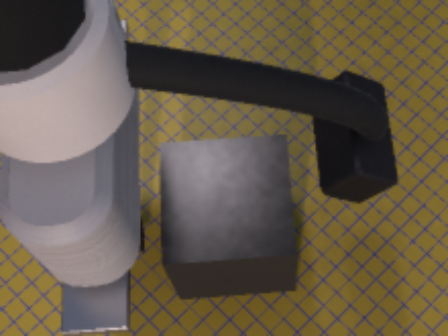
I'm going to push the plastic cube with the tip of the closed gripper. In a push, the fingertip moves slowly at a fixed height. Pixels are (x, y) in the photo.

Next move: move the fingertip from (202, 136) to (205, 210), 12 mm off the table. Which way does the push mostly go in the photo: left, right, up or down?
down

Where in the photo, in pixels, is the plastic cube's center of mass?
(231, 220)

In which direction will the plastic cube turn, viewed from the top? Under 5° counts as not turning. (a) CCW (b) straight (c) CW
a
